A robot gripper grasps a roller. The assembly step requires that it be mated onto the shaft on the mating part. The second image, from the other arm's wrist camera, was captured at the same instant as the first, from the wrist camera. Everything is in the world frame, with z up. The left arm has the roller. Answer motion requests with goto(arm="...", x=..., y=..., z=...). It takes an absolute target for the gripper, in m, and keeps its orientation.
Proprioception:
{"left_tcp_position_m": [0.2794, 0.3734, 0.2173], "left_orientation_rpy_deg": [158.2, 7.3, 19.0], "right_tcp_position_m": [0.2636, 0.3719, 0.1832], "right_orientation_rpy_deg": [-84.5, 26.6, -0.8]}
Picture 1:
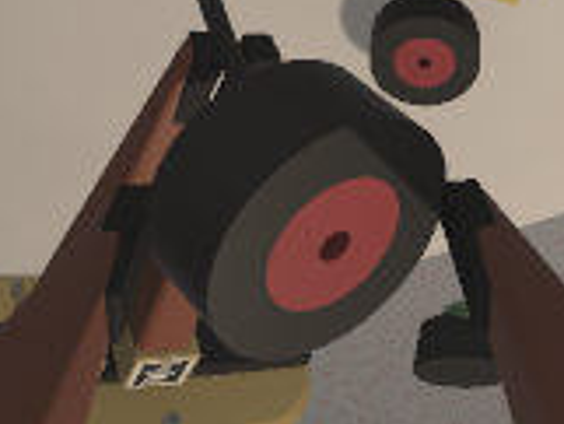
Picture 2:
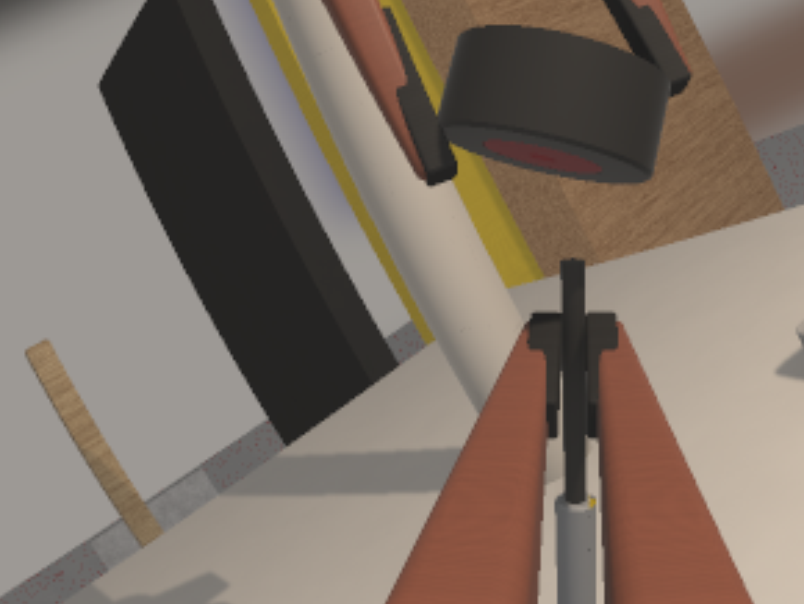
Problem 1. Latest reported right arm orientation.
[-84.5, 26.6, -0.8]

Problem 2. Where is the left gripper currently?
[0.2794, 0.3734, 0.2173]

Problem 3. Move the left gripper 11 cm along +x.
goto(arm="left", x=0.3894, y=0.3734, z=0.2173)
